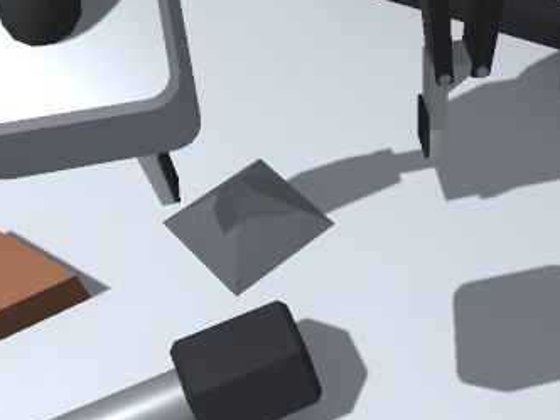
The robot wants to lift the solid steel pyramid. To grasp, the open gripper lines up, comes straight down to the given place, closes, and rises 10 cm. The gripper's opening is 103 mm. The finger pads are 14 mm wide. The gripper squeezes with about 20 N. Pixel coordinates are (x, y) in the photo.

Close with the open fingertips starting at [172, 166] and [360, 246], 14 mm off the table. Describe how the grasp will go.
It slips out of the fingers as they lift.
